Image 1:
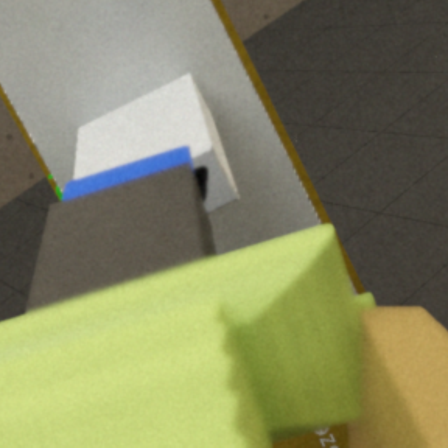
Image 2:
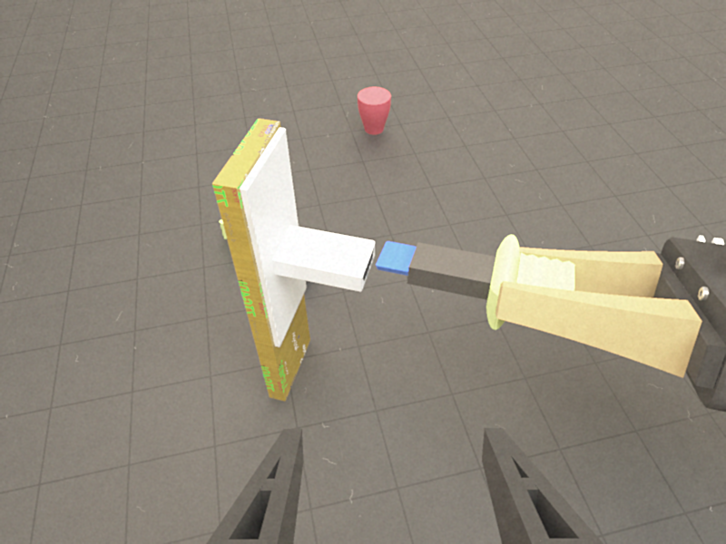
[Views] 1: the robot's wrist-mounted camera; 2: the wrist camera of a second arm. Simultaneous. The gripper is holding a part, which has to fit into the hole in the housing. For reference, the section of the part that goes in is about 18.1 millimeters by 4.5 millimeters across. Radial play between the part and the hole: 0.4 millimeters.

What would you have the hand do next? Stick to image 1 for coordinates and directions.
Turn the part 9° anticlockwise, as seen from its back end. Move the part 3 mm to the right and 7 mm away from the viewer. Then guide it straight in.
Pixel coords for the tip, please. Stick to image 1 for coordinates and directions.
[131, 176]
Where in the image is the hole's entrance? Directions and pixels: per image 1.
[155, 207]
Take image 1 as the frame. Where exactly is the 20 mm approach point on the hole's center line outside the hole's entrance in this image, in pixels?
[161, 267]
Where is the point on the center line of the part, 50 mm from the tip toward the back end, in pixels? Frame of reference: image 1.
[128, 366]
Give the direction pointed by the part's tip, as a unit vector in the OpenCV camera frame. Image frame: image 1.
[0.01, -0.25, 0.97]
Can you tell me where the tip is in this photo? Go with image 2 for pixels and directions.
[381, 256]
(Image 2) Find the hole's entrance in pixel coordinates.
[368, 266]
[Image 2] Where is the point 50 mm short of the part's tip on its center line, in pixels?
[496, 278]
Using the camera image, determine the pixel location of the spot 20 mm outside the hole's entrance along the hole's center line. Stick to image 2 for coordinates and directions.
[411, 274]
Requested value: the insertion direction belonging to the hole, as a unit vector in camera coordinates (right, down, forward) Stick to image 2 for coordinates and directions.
[-0.96, -0.19, 0.19]
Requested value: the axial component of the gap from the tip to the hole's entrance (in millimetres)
6 mm
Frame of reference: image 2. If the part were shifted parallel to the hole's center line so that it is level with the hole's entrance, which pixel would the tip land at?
[368, 254]
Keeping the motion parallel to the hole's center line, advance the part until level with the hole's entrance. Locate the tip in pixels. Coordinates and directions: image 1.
[130, 162]
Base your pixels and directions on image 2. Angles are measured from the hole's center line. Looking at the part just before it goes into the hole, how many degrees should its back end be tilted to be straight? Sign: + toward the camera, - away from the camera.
-2°
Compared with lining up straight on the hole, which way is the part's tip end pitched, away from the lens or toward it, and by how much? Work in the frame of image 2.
Away from the lens, 2°
